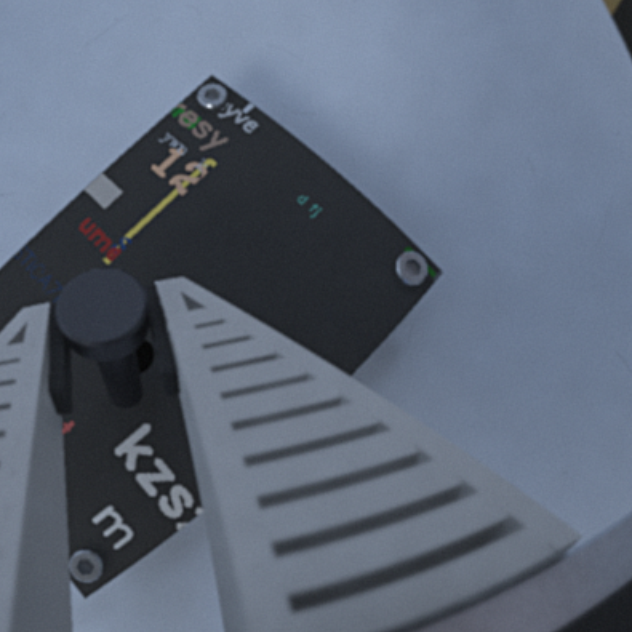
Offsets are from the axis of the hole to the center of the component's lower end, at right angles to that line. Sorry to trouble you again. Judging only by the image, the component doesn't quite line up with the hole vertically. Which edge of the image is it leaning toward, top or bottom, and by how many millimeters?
Bottom, 7.6 mm
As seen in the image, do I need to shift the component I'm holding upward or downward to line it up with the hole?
upward
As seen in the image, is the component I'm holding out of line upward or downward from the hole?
downward
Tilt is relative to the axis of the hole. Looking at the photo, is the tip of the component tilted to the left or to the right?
To the left.
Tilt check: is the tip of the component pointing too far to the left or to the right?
left
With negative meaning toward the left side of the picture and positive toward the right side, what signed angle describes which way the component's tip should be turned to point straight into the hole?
+6°
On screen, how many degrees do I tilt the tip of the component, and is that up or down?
19°, up
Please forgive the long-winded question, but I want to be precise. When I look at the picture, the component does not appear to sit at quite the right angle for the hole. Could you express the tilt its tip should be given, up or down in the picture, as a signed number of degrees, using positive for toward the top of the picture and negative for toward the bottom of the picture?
+19°
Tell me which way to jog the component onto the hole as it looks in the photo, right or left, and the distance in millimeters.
Right, 1.3 millimeters
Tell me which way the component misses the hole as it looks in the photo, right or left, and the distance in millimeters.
Left, 1.3 millimeters
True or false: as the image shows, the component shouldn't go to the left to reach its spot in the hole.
True
